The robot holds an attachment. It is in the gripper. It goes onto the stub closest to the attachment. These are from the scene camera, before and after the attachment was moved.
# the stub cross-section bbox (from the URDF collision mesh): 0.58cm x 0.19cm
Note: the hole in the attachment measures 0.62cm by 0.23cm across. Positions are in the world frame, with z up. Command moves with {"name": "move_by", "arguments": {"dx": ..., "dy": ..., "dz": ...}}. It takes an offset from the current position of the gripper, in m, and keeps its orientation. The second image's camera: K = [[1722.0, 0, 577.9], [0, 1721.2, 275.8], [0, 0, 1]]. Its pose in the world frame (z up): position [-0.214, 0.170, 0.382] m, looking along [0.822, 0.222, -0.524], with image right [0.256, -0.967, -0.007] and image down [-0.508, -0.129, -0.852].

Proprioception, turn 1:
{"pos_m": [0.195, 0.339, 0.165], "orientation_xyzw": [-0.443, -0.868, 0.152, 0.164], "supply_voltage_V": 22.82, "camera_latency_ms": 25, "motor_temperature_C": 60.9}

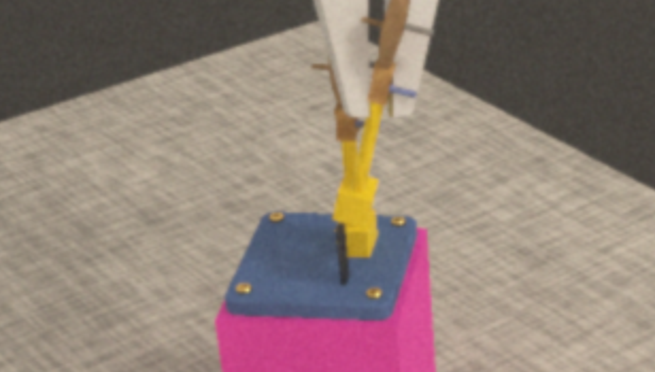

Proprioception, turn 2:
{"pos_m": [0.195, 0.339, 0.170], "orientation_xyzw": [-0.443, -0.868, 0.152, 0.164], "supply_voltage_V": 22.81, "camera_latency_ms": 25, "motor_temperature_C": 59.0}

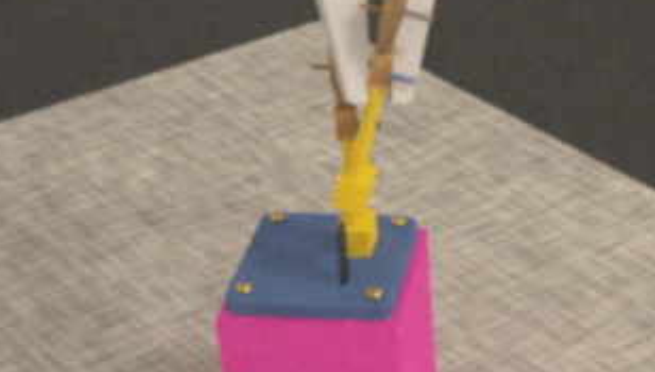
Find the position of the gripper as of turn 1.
[0.195, 0.339, 0.165]

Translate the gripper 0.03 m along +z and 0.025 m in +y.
{"name": "move_by", "arguments": {"dx": 0.000, "dy": 0.025, "dz": 0.030}}
